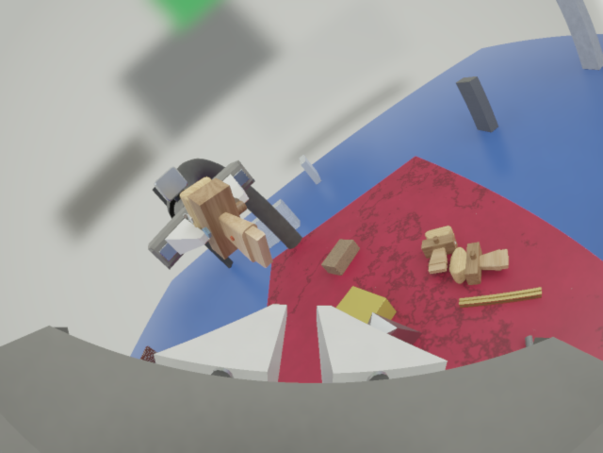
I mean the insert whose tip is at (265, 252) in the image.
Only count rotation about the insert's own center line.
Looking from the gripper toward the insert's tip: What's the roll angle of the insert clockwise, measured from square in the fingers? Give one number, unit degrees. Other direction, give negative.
-12

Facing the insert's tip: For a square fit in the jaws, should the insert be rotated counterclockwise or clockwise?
Counterclockwise

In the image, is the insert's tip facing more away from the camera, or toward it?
Toward

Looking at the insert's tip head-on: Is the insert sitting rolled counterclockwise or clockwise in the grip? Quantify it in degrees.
12° clockwise

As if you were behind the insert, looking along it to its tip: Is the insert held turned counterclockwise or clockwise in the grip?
Counterclockwise
